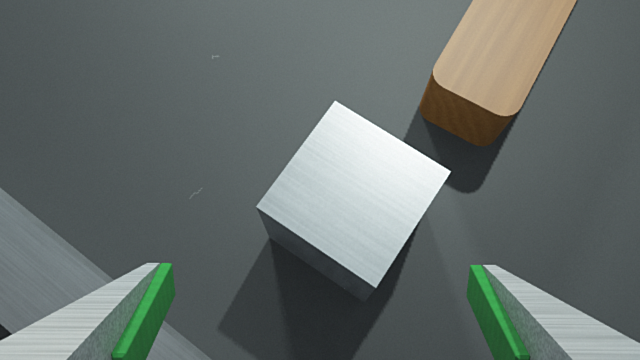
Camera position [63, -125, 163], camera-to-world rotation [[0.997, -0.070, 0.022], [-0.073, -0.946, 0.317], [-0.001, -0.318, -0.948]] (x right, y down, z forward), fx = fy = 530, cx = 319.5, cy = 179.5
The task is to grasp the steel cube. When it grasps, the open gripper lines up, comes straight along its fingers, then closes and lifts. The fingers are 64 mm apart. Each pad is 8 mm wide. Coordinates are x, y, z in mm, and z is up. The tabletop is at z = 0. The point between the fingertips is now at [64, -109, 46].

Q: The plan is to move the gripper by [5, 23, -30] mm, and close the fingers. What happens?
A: It's held firmly, and lifts cleanly.

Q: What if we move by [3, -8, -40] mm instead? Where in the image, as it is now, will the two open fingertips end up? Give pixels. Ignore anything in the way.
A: [222, 324] and [445, 325]

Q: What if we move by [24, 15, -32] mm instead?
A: [287, 236] and [511, 237]
